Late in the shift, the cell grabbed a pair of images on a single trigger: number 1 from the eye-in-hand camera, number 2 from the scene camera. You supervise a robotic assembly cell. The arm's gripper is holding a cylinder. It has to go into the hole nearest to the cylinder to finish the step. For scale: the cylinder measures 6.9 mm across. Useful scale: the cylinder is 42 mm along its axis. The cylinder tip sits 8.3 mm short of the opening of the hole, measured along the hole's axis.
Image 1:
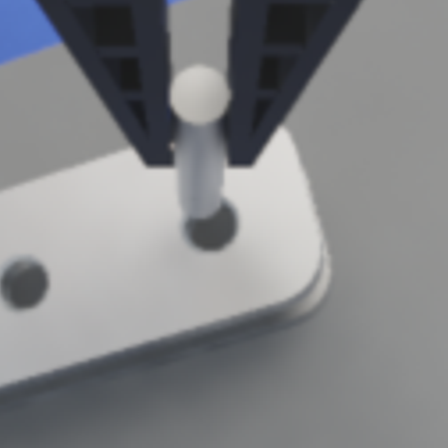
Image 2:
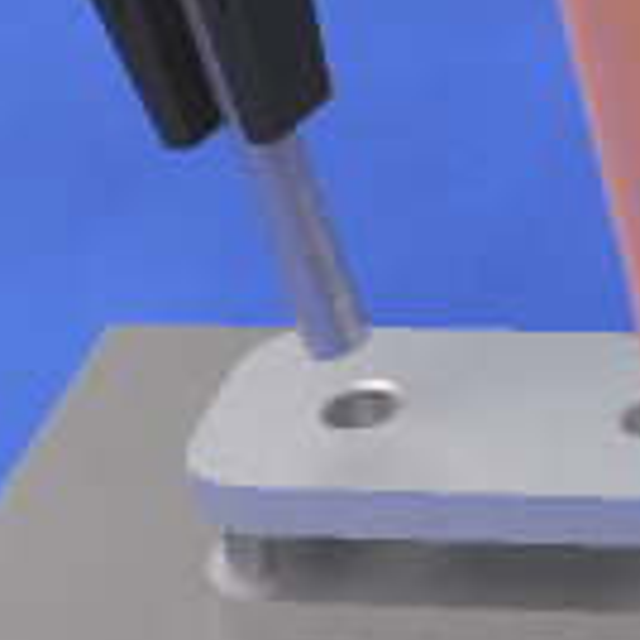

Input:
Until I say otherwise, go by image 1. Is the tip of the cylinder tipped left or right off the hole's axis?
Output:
left
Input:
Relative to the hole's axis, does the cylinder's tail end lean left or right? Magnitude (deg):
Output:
12° right
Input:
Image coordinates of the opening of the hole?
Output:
(210, 223)
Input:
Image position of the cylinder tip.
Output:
(199, 196)
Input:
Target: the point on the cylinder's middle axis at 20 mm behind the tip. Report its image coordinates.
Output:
(199, 155)
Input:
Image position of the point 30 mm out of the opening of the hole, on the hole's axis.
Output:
(165, 163)
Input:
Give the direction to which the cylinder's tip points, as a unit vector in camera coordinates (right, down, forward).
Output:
[0.02, 0.13, 0.99]
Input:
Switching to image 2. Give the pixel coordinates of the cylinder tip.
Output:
(338, 344)
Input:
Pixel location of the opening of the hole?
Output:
(360, 404)
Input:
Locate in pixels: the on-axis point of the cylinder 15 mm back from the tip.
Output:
(292, 215)
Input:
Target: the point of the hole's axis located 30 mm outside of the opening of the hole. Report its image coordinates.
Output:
(317, 151)
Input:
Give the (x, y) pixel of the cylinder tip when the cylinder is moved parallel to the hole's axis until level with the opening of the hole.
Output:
(349, 413)
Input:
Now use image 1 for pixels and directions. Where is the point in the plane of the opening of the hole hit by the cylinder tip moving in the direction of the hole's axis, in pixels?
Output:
(210, 211)
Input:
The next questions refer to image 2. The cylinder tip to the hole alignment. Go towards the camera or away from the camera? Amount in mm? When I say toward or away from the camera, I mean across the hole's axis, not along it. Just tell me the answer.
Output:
1.5 mm away
